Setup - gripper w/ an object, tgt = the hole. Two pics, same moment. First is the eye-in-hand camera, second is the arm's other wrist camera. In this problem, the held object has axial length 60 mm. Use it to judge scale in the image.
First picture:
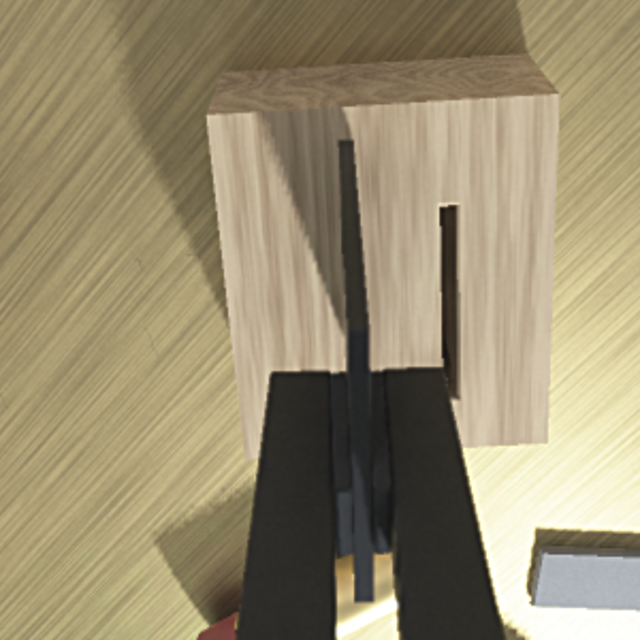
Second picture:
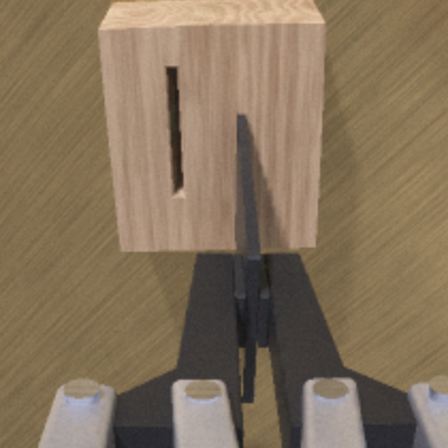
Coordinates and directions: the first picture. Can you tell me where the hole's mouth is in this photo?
x=449, y=306
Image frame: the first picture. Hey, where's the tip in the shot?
x=348, y=244
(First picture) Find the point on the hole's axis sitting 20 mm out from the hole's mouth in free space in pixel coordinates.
x=465, y=369
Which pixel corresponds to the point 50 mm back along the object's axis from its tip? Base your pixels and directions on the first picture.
x=358, y=421
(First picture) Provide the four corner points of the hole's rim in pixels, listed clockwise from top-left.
x=439, y=206, x=456, y=205, x=458, y=397, x=443, y=398
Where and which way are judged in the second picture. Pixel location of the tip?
x=240, y=176
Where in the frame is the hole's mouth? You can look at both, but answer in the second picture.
x=175, y=134
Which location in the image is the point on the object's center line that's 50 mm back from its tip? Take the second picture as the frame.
x=248, y=301
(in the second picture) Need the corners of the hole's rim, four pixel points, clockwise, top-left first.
x=166, y=68, x=177, y=67, x=184, y=195, x=174, y=196
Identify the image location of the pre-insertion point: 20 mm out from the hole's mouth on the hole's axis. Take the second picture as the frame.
x=171, y=173
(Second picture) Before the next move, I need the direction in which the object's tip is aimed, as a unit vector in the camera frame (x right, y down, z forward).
[0.00, -0.55, 0.83]
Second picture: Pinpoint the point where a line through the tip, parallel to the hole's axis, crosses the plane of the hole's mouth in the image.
x=240, y=176
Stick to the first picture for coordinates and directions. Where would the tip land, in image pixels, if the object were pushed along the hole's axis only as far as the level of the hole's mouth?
x=348, y=243
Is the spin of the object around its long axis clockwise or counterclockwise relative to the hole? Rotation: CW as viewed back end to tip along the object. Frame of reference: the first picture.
Clockwise
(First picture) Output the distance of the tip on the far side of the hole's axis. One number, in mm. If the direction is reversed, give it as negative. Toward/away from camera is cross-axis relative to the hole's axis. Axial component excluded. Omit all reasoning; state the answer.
-13
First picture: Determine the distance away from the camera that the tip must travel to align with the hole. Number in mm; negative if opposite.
13
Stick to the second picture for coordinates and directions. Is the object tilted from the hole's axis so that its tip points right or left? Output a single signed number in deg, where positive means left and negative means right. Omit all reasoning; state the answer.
0
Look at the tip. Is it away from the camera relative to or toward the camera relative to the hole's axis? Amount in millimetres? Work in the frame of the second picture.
Away, 11 mm
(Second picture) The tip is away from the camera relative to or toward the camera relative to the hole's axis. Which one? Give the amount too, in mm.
Away, 11 mm
